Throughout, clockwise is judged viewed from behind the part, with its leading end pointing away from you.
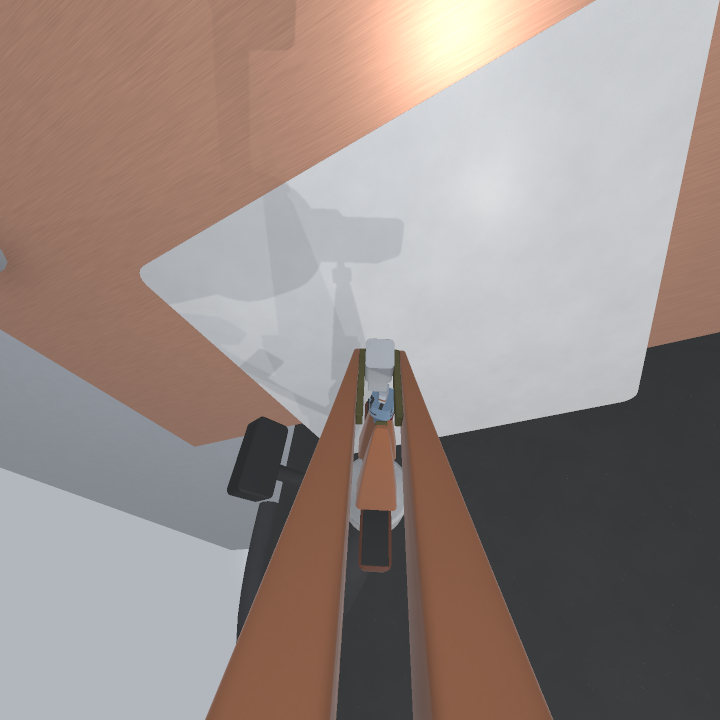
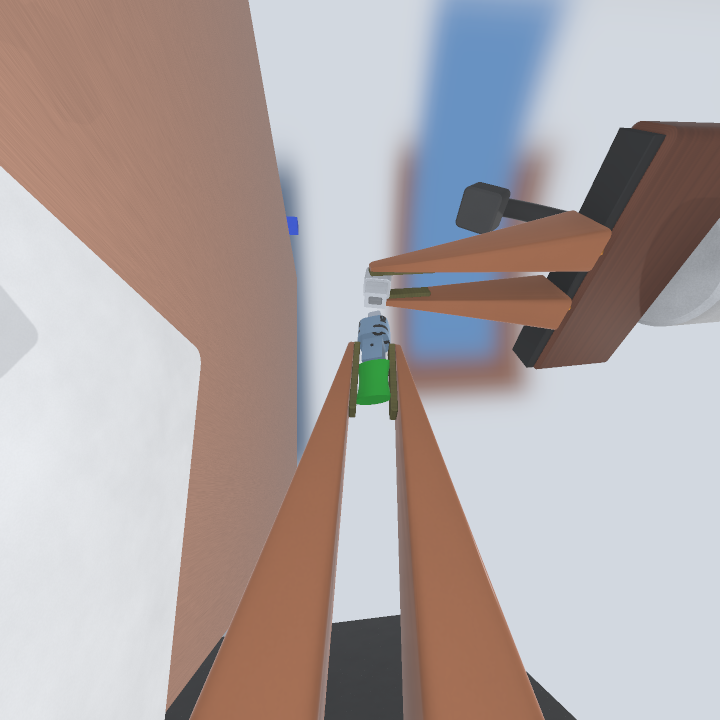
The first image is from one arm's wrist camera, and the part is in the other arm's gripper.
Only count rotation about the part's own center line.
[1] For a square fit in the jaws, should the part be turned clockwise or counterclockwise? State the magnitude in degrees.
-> clockwise, 18.1 degrees

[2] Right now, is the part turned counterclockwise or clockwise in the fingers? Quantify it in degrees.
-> counterclockwise, 18.1 degrees
